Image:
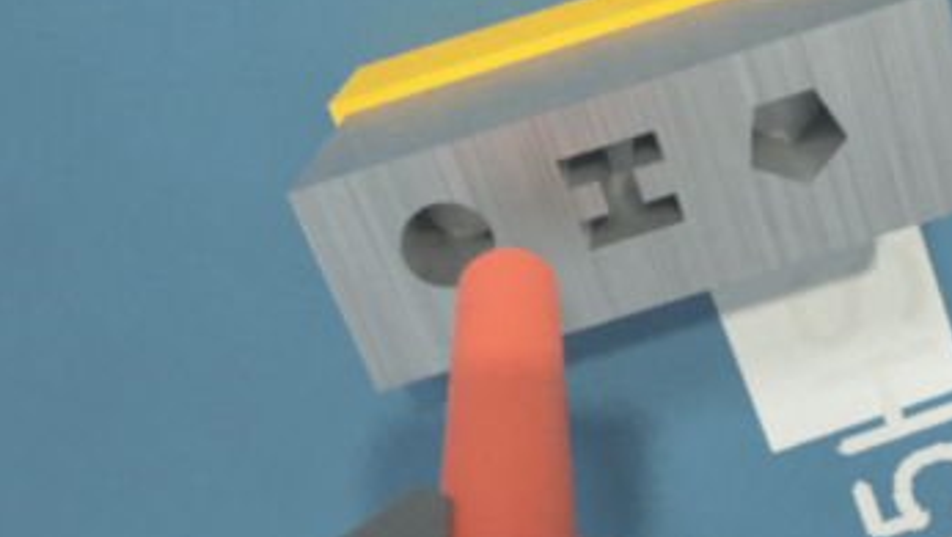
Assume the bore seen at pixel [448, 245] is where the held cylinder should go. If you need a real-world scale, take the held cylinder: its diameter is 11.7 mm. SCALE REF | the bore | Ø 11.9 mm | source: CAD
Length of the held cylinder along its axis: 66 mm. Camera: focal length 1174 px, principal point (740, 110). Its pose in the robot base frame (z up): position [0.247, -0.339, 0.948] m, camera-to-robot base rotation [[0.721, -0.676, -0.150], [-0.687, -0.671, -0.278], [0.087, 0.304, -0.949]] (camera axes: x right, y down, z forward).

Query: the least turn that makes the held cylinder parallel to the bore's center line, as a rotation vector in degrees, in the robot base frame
[-6, -1, 0]

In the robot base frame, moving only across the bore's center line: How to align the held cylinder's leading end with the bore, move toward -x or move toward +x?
-x

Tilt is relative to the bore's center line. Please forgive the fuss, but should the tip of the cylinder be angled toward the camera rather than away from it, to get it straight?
No

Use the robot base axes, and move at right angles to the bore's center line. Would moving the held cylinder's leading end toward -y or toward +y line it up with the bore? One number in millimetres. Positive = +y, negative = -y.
6

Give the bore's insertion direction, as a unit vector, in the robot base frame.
[0.00, 0.00, -1.00]
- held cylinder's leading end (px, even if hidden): (508, 288)
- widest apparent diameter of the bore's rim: 96 px
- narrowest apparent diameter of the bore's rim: 85 px
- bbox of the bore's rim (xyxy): [400, 202, 495, 288]
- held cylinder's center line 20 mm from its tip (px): (507, 386)
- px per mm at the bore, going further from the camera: 7.2
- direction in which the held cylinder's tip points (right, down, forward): [-0.18, -0.36, 0.91]
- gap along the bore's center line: 11 mm
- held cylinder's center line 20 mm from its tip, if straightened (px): (488, 376)
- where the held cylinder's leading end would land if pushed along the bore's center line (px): (516, 248)
